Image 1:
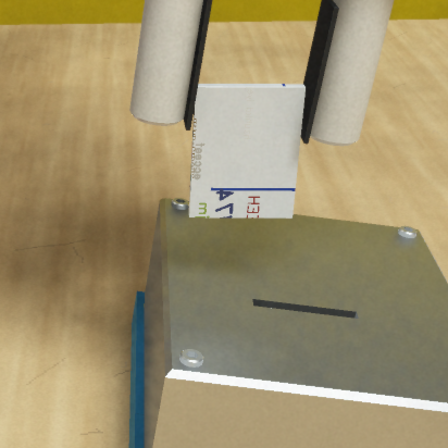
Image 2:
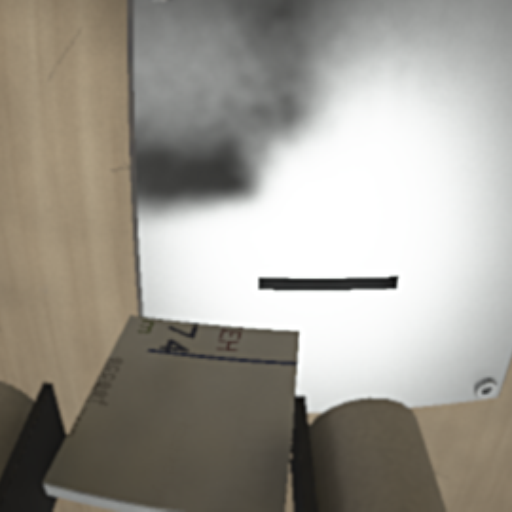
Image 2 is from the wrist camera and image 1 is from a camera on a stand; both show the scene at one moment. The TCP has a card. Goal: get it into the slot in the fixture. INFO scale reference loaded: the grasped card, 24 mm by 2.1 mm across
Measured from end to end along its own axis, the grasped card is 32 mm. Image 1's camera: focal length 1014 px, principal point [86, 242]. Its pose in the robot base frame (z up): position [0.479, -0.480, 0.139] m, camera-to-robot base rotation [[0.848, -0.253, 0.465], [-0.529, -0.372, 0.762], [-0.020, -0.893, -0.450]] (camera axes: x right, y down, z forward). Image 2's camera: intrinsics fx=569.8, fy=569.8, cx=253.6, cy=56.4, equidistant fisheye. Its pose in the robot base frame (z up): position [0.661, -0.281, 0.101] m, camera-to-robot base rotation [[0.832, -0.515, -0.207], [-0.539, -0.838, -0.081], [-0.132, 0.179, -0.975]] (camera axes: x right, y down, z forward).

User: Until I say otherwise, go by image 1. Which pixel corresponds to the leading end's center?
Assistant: [240, 216]
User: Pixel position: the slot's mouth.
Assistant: [305, 308]
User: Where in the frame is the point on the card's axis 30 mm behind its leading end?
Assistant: [249, 93]
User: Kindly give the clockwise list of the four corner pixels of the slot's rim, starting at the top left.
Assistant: [252, 298], [356, 311], [358, 318], [253, 305]
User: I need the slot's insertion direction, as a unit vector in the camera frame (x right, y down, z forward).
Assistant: [-0.11, 0.88, 0.45]
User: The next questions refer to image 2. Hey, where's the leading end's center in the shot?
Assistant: [213, 329]
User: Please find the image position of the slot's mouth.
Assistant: [329, 284]
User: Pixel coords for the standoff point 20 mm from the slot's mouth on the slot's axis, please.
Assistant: [344, 357]
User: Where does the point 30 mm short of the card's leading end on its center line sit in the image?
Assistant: [162, 499]
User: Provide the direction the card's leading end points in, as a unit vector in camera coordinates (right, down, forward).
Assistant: [0.11, -0.19, 0.98]
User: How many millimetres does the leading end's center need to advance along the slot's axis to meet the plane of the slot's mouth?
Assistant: 19.7 mm
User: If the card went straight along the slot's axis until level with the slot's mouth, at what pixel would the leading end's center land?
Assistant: [221, 258]
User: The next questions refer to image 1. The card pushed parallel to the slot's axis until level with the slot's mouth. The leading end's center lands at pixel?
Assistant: [225, 289]
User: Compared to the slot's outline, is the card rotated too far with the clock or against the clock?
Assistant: against
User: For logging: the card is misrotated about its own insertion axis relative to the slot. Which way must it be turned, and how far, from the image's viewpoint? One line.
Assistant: clockwise 2 degrees
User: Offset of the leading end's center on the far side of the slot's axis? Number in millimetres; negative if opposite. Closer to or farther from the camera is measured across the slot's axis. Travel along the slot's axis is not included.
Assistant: 0.8
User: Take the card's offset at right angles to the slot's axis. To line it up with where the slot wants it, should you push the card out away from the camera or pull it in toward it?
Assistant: Pull in
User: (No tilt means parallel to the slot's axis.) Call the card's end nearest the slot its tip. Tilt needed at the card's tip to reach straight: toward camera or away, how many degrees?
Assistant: Toward, 2°
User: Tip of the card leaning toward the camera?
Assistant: No
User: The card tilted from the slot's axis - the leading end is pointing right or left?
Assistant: Right
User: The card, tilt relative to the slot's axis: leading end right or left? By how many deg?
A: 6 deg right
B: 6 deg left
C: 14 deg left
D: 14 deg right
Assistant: A
